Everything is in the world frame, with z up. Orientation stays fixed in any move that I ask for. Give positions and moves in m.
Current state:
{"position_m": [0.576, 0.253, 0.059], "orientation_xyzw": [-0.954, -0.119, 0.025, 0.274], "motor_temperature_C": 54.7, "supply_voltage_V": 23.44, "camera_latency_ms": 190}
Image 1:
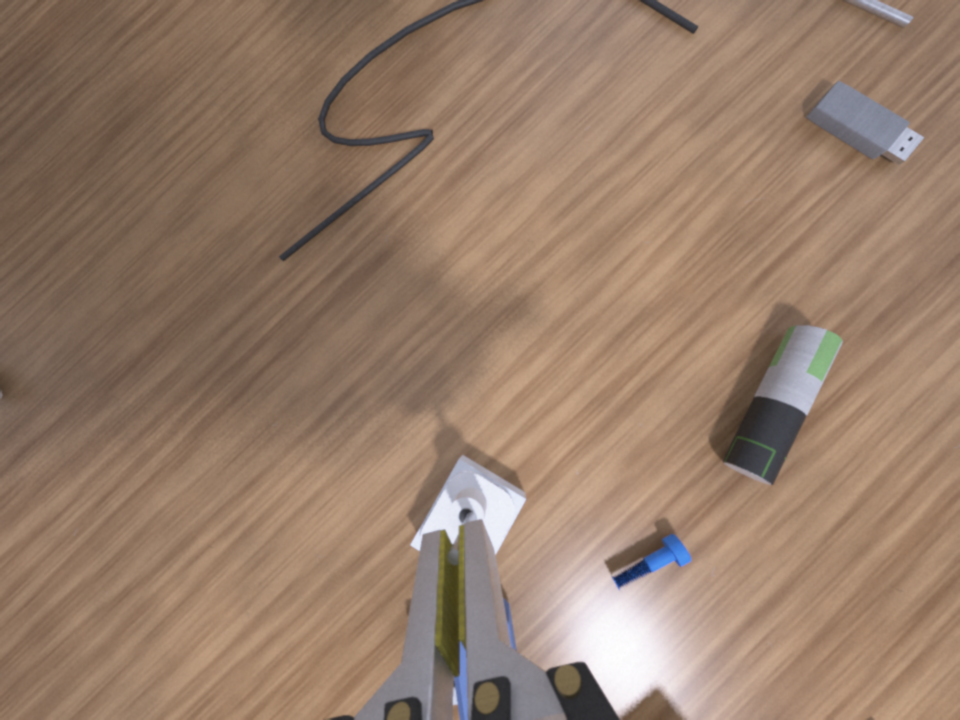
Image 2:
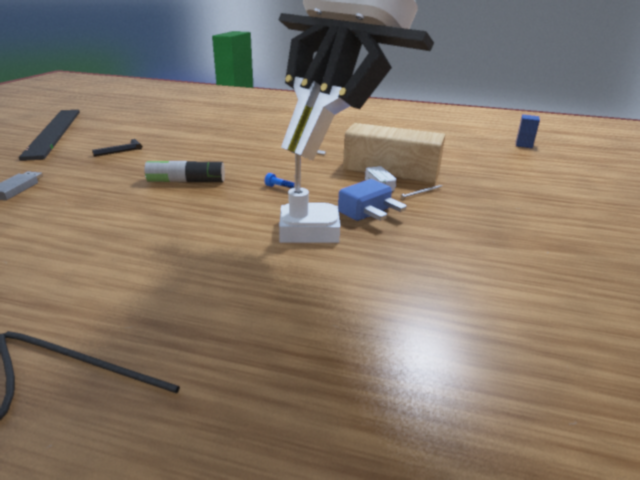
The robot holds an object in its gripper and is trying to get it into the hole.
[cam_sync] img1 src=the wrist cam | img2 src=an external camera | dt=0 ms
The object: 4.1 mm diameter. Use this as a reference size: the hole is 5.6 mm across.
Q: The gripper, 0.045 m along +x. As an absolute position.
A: [0.621, 0.253, 0.059]

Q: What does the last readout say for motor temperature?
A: 54.7 C
